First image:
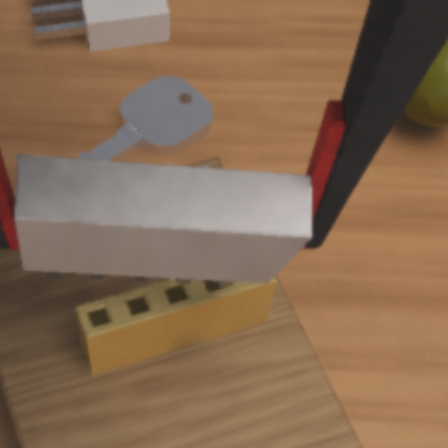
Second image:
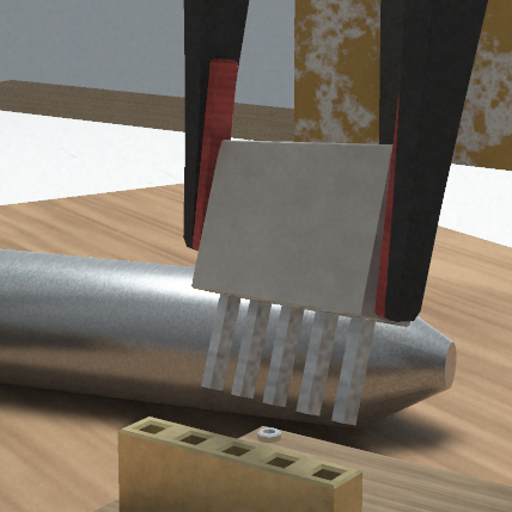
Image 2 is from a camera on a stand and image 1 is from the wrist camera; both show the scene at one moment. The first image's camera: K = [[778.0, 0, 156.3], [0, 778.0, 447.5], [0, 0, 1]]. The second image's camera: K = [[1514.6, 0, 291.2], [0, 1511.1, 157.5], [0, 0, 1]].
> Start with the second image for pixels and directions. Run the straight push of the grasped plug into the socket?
No. Swing the grasped plug's upper end 11° left and 17° closer to the camera, pivoting on its lower end. Twist it 20° counterclockwise, as seen from its upper end. Shift the grasped plug 5.6 mm left and 4.6 mm farther from the camera. Then slide it straight in.
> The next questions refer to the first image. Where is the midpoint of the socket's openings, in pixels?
(176, 292)
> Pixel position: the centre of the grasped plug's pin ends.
(140, 275)
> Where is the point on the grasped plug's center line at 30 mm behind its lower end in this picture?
(160, 217)
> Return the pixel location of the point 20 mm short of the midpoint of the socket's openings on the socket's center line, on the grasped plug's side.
(179, 226)
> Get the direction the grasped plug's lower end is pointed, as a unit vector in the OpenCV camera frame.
[-0.12, 0.07, 0.99]
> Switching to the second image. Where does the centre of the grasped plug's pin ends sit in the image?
(274, 404)
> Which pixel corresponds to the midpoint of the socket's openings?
(235, 448)
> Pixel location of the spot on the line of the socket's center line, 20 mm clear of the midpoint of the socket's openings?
(235, 319)
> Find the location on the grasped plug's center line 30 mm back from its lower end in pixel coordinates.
(313, 202)
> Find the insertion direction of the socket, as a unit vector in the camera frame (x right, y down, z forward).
[0.00, 0.98, 0.18]
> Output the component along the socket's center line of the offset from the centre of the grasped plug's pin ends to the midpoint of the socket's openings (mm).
8.5 mm
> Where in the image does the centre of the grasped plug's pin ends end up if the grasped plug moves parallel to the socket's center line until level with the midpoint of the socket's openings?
(274, 459)
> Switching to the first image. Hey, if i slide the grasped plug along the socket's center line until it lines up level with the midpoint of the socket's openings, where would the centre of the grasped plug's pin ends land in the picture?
(140, 301)
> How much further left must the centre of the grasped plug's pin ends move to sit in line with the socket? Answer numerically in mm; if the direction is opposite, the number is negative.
-6.9
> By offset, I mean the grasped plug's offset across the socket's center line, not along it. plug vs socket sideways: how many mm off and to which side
6.9 mm, left
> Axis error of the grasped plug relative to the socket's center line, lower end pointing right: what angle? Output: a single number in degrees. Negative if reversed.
-7
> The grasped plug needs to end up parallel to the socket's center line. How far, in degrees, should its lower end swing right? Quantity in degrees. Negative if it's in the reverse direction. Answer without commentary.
+7
